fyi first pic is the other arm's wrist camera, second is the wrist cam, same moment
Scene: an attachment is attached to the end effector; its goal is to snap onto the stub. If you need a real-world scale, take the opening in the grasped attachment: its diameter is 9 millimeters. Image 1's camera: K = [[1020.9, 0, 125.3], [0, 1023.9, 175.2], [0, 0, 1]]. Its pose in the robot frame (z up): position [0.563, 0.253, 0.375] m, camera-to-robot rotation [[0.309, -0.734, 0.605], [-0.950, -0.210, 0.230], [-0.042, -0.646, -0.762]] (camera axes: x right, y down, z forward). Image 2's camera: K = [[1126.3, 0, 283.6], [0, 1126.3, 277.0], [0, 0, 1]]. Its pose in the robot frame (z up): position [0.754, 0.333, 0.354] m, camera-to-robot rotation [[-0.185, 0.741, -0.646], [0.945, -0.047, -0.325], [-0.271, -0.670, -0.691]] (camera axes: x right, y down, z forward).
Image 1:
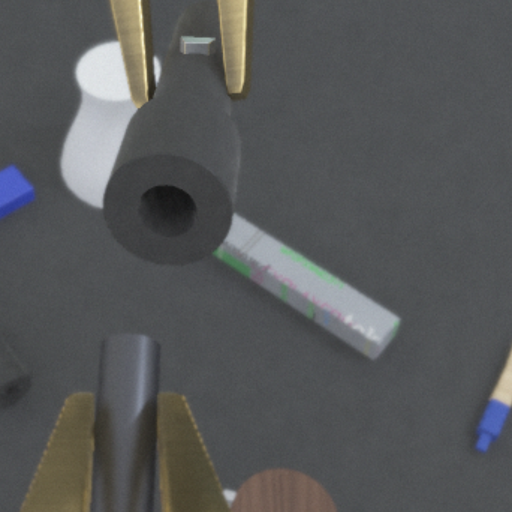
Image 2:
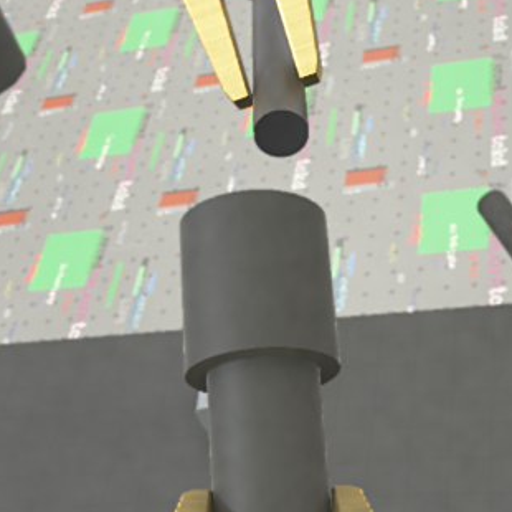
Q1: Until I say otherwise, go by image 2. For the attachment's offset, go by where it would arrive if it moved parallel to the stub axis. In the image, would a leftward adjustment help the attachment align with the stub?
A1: No

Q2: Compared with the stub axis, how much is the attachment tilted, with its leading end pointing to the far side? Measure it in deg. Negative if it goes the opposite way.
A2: -27

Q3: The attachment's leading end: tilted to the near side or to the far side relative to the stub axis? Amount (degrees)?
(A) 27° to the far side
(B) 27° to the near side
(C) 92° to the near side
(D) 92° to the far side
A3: B

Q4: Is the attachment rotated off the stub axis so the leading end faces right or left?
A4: left

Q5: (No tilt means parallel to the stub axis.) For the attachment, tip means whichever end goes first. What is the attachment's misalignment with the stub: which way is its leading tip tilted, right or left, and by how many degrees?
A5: Left, 2 degrees

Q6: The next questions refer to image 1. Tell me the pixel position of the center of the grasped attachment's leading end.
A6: (167, 211)

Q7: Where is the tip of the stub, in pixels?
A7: (130, 346)

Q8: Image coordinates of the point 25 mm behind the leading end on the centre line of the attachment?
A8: (184, 136)

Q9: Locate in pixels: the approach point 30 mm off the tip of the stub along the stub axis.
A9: (141, 167)

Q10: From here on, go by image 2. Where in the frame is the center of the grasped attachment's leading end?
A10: (252, 222)

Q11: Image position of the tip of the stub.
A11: (281, 134)

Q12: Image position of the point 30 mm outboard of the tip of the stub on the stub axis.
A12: (287, 260)

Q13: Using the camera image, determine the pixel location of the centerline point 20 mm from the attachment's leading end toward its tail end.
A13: (262, 365)

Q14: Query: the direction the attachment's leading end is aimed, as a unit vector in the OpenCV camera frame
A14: [-0.07, -0.92, 0.40]

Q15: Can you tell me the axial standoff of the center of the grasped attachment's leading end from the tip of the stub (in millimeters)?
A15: 22 mm

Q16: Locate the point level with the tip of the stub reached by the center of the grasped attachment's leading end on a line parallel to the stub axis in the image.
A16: (251, 135)

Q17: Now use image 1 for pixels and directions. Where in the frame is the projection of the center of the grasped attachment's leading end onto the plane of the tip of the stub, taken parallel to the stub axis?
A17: (161, 344)

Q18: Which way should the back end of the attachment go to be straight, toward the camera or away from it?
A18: Toward the camera, by 27°.

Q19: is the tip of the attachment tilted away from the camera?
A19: no
